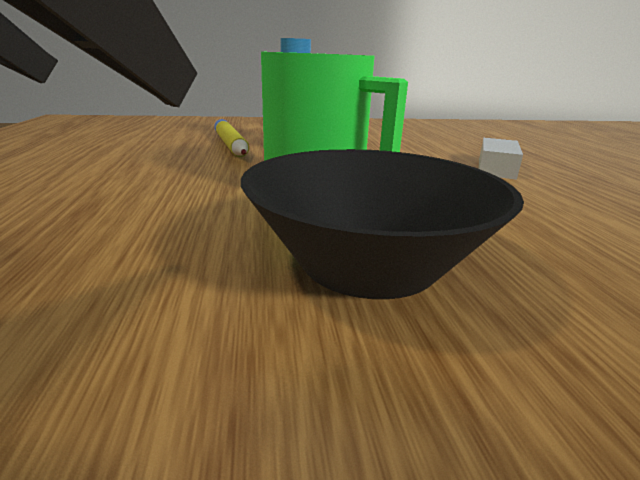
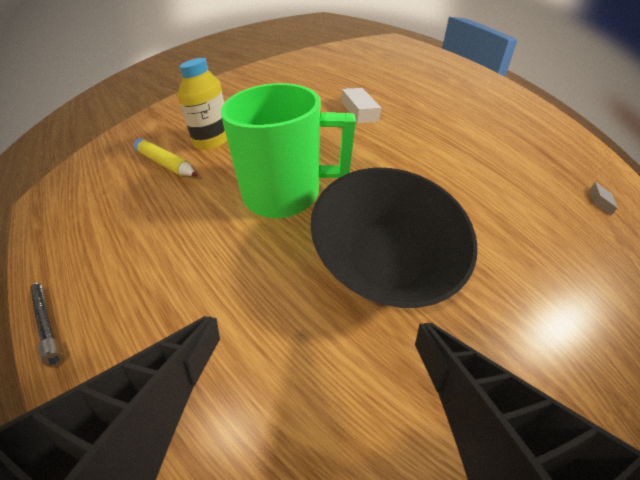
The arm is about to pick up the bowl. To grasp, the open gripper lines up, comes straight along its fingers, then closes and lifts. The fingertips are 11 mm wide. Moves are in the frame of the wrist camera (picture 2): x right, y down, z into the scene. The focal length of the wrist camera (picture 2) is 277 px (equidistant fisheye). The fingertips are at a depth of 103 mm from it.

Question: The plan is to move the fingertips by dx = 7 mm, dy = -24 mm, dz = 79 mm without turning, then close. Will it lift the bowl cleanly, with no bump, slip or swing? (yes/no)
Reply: no

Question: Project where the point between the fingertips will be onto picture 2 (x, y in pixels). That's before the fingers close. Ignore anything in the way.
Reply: [329, 259]
